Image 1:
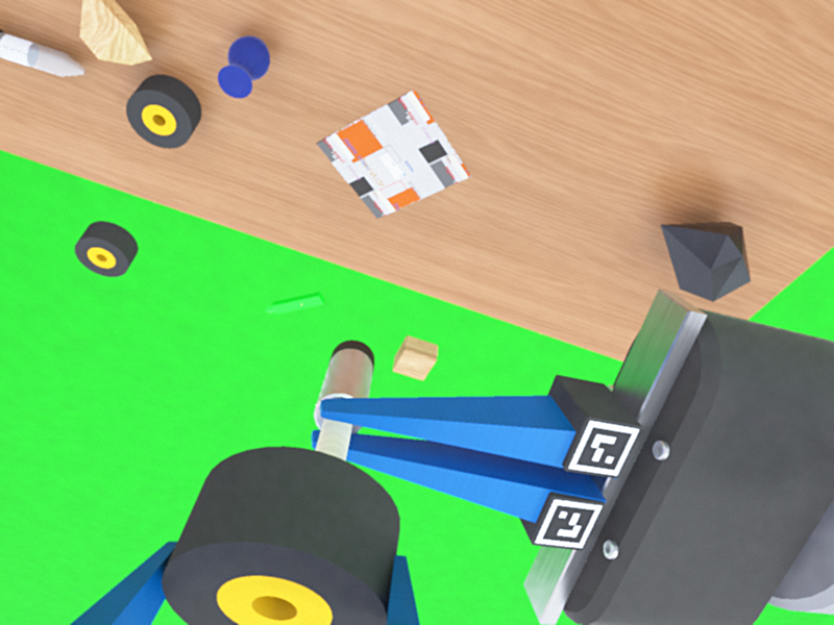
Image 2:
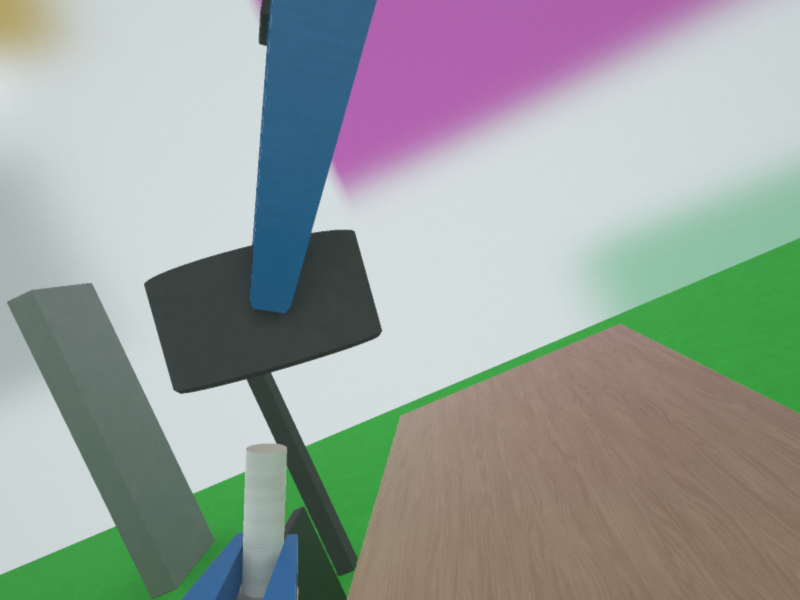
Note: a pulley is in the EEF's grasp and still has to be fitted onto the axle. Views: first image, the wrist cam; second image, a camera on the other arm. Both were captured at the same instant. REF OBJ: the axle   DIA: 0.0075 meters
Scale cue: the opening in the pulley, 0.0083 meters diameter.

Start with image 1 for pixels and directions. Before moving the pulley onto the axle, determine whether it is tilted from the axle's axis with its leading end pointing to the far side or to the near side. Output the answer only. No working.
near side

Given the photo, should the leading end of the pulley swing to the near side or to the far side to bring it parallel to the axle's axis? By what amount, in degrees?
far side, 17°
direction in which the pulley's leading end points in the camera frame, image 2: [0.27, 0.96, 0.01]
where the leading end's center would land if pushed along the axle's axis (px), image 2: (279, 444)
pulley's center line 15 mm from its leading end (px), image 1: (282, 579)
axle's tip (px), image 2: (266, 448)
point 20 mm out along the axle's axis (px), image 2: (269, 342)
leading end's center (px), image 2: (282, 362)
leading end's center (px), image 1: (302, 510)
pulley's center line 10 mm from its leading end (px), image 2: (268, 312)
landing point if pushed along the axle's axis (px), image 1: (314, 465)

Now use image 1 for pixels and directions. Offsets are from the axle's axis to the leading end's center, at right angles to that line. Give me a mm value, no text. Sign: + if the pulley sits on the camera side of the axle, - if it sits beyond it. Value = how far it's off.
2.0

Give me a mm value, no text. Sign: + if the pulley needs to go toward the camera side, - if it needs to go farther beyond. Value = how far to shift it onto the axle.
-2.0
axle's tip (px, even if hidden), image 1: (325, 476)
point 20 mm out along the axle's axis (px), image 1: (311, 535)

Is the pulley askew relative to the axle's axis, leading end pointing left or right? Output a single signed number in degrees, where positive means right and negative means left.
1

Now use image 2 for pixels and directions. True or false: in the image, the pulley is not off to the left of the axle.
True

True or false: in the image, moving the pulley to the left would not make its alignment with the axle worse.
True

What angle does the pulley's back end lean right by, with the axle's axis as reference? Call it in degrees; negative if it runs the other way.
-17

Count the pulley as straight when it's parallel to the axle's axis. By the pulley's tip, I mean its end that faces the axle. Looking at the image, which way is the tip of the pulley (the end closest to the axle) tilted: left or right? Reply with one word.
right
